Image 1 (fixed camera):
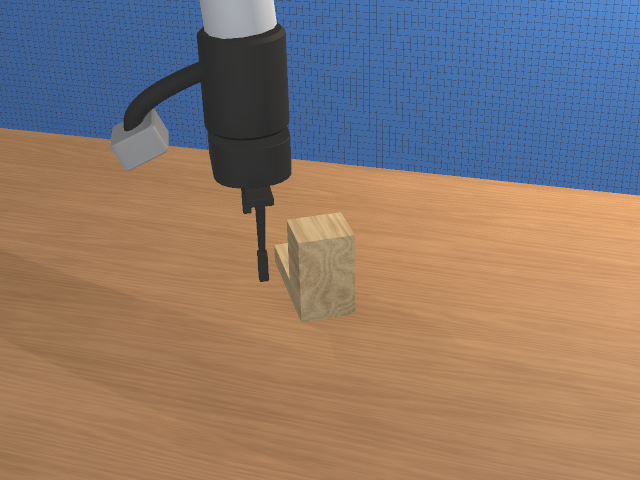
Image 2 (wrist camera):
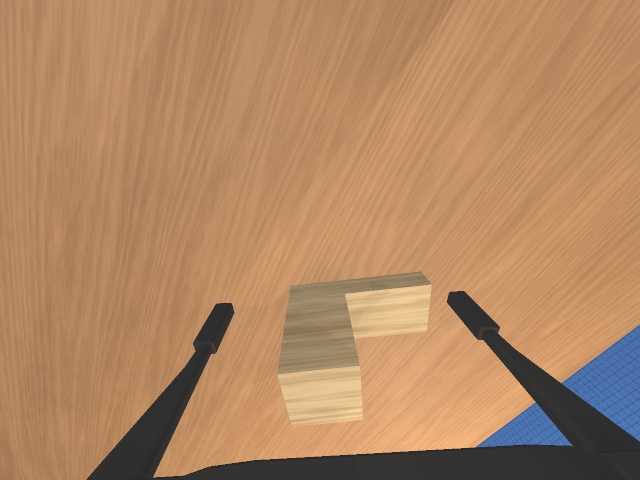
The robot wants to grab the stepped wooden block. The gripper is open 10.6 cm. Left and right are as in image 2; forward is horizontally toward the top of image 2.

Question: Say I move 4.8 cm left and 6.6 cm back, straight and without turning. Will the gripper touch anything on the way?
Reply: Yes

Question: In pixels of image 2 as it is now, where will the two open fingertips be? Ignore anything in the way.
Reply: (171, 395) and (345, 386)

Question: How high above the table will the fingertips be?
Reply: 5.9 cm

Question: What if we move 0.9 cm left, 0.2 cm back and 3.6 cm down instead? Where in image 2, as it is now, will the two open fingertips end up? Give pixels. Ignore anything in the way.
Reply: (238, 272) and (402, 264)

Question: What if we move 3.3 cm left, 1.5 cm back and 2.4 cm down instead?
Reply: (196, 300) and (368, 292)

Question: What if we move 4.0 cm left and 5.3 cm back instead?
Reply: (178, 380) and (359, 371)

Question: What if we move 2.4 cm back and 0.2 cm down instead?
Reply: (241, 339) and (434, 329)

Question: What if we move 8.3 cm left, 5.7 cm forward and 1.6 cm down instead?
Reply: (37, 184) and (276, 173)

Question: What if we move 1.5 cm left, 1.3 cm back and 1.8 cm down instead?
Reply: (221, 304) and (400, 295)

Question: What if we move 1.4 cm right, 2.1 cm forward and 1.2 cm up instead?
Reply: (251, 286) and (508, 273)

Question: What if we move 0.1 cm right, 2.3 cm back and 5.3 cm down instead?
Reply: (261, 284) and (402, 277)
